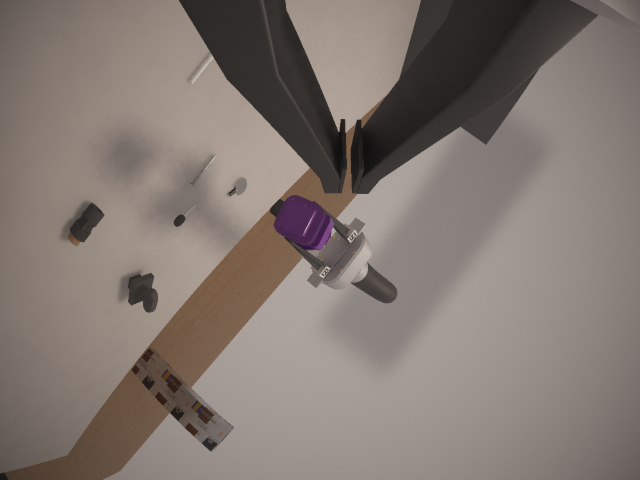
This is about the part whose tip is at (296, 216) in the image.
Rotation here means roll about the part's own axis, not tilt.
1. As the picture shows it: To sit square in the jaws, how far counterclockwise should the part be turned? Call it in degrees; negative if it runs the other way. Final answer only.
-12
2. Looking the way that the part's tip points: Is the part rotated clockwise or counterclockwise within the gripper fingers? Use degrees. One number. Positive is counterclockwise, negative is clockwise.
-12
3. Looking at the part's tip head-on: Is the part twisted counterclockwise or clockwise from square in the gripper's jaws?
Counterclockwise
